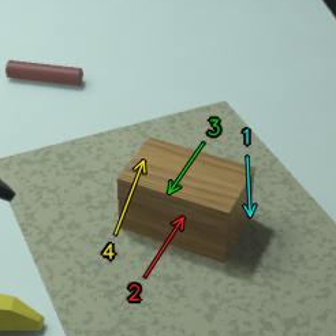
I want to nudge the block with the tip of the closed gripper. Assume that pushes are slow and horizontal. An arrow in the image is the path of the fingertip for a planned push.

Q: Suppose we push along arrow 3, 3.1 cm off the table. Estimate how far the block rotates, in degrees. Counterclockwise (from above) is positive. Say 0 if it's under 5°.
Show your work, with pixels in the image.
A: The push goes from (203, 143) to (169, 193).
In the image, it goes mostly down.
The center of mass is at (185, 198). Projected to the push's height, it's at (186, 191).
The push's line passes left of the center of mass.
Pushing down, left of the center of mass, turns it counterclockwise.
Answer: 36
